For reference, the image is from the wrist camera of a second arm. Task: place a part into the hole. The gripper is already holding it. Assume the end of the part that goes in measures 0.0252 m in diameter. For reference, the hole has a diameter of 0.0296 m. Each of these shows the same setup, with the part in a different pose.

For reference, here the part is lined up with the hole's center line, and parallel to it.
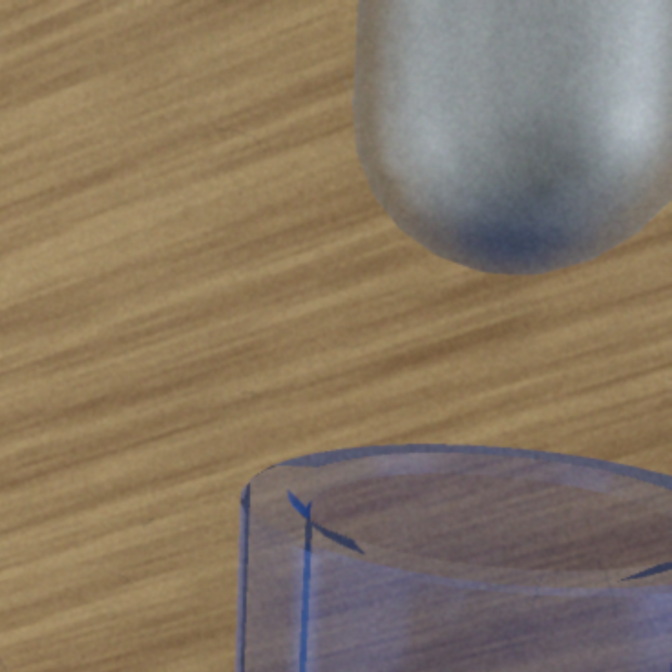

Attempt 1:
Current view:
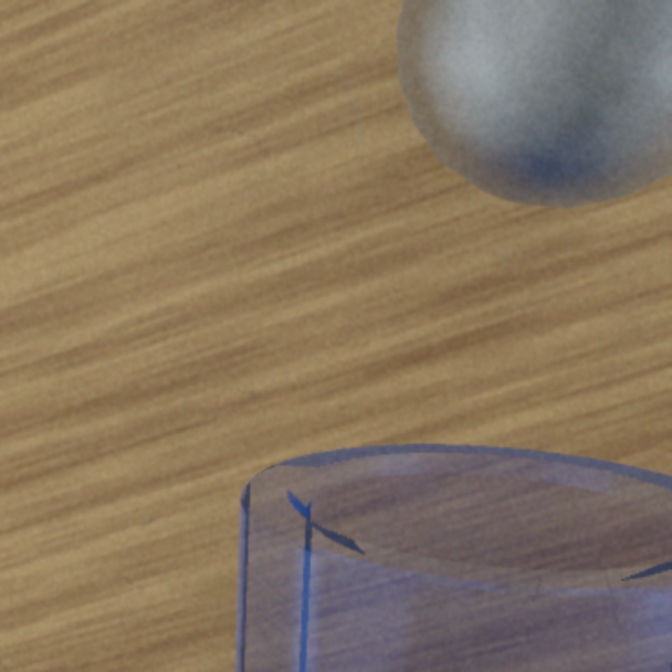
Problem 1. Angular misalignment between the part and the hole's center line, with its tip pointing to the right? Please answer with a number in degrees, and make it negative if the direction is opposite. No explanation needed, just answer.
-18.6
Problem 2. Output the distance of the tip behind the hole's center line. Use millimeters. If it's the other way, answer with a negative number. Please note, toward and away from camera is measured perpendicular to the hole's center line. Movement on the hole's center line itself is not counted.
+3.1
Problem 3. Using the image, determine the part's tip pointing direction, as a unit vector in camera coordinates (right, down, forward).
[-0.25, 0.85, 0.47]
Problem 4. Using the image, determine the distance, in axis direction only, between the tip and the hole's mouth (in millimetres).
24.4

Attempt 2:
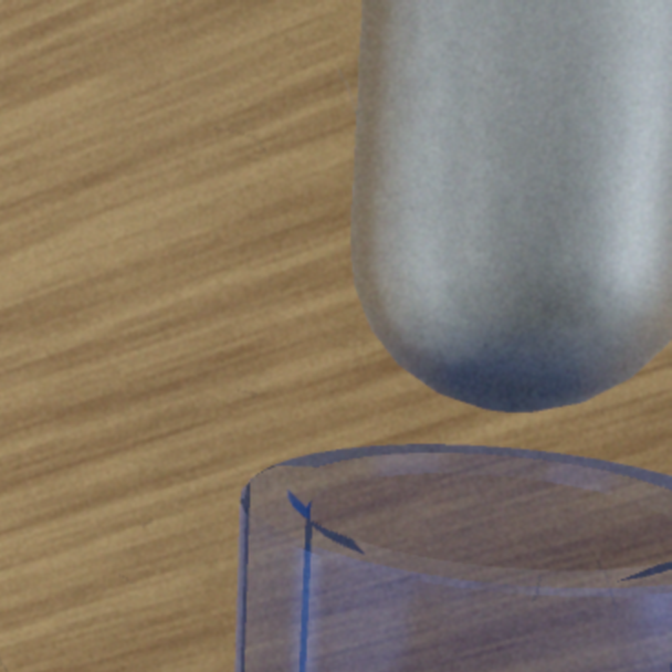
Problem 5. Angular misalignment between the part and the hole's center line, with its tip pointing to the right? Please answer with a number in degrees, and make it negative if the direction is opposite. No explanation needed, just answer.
0.0
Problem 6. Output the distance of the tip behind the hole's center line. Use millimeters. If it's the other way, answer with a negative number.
-2.0
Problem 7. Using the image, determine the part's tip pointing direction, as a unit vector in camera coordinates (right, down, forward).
[0.00, 0.97, 0.23]
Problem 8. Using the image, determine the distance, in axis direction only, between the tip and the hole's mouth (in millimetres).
8.3

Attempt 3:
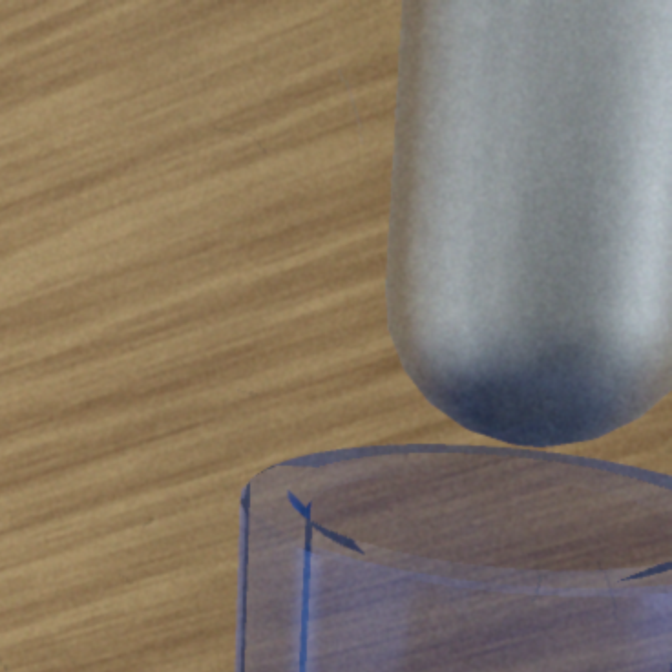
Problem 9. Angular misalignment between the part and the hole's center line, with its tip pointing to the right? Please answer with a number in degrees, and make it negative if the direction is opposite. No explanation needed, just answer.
-0.1
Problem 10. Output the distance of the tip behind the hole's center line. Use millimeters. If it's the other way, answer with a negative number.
+7.6
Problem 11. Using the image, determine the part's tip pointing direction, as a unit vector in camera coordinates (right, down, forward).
[0.00, 0.97, 0.23]
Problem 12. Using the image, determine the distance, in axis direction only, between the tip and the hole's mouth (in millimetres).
3.6

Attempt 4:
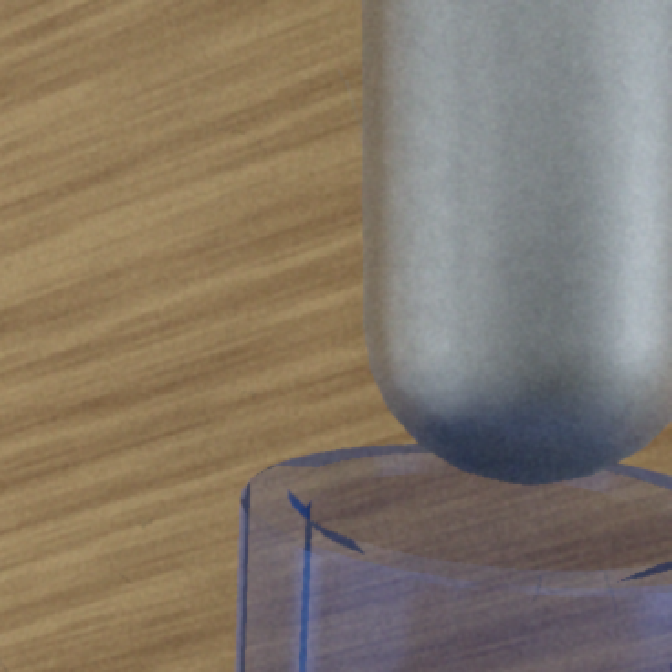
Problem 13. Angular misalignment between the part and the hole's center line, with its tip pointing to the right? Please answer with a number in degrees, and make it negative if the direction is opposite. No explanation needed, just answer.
+3.2
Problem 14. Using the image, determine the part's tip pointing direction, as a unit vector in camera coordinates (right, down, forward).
[0.05, 0.98, 0.21]
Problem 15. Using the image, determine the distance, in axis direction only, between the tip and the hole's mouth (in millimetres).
2.3

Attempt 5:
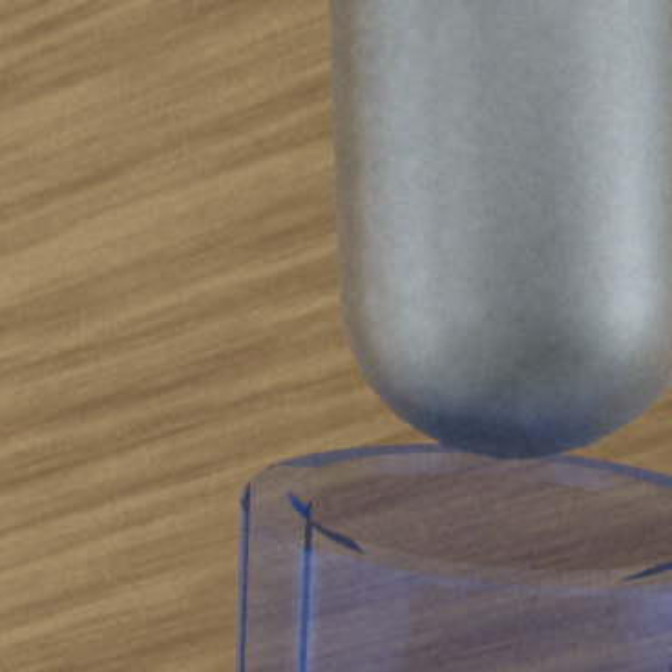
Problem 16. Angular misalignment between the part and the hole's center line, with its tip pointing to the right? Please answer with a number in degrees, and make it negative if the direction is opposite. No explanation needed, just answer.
+4.6
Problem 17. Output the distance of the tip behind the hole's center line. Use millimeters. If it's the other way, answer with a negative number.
-6.0
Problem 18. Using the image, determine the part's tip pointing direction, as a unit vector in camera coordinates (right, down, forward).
[0.07, 0.98, 0.19]
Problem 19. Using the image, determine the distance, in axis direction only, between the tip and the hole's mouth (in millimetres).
5.7

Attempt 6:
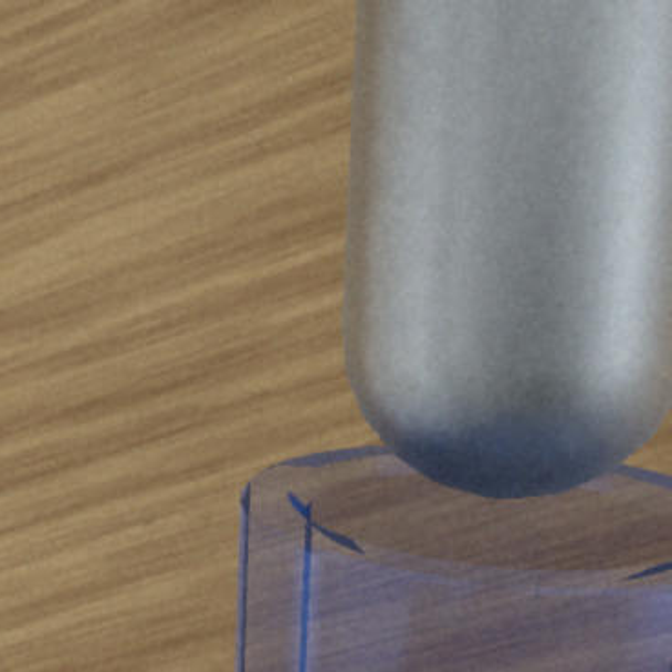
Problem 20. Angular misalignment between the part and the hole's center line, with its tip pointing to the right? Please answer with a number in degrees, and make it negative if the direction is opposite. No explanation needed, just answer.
+0.1
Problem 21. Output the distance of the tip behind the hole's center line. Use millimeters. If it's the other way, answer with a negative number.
-2.0
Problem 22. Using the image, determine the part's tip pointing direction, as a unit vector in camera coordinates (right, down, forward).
[0.00, 0.97, 0.23]
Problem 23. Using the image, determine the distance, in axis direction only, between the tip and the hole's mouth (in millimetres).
1.6

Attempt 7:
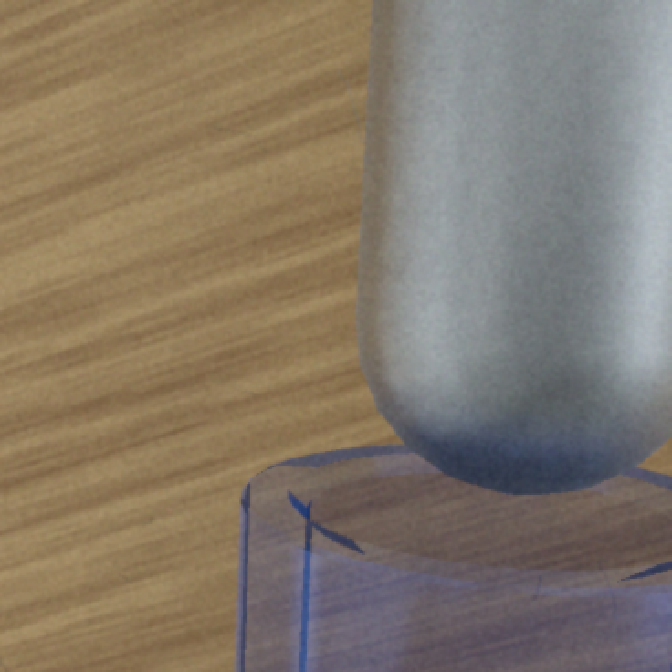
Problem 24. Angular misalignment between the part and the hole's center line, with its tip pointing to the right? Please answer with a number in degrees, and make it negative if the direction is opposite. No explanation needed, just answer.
+0.1
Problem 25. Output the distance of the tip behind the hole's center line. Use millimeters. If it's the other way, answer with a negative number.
-4.7
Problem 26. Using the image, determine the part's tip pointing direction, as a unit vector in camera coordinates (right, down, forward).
[0.00, 0.97, 0.23]
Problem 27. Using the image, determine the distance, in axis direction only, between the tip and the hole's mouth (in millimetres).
2.7
